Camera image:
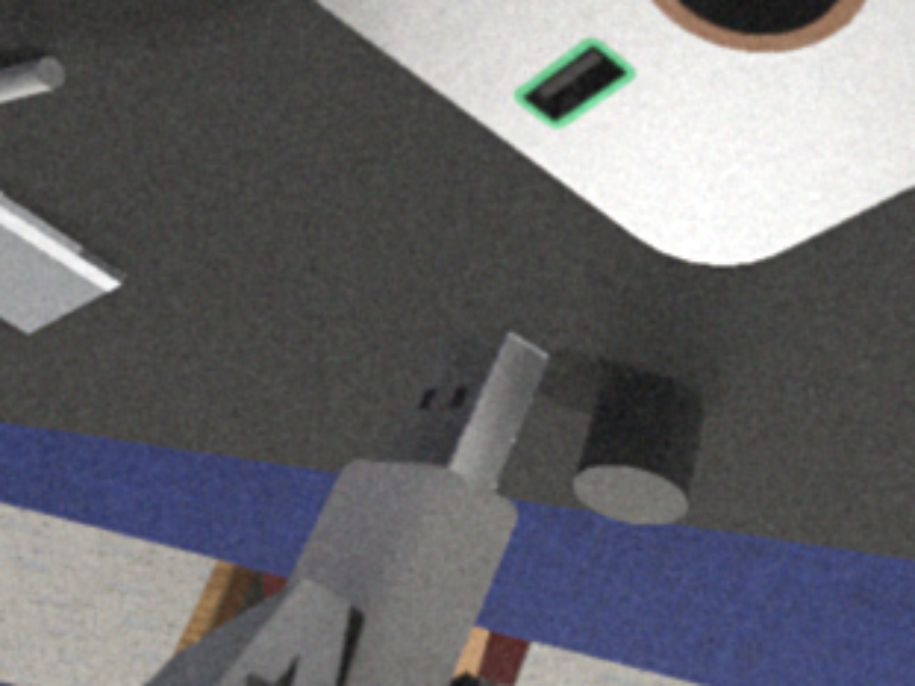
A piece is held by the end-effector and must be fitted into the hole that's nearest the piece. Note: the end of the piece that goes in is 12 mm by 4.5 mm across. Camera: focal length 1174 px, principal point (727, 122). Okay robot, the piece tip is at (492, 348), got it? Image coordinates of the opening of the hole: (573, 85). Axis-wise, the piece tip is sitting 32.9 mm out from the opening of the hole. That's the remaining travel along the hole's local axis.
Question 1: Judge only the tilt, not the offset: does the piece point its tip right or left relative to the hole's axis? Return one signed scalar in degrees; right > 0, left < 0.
5
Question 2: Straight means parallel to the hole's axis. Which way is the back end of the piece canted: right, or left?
It's canted left.
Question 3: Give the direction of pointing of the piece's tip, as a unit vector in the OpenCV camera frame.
[0.31, -0.81, 0.50]
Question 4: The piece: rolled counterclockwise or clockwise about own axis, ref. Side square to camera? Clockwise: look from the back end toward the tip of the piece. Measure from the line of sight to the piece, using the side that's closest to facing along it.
clockwise
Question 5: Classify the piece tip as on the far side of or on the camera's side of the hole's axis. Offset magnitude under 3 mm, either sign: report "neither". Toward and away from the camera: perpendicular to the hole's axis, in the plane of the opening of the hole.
neither
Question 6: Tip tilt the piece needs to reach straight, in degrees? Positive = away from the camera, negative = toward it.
+15°
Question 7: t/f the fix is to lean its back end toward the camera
true
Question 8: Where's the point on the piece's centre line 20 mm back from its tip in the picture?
(385, 584)
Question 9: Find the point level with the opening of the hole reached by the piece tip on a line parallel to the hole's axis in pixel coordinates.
(585, 85)
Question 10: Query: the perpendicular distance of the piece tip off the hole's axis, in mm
1.3 mm
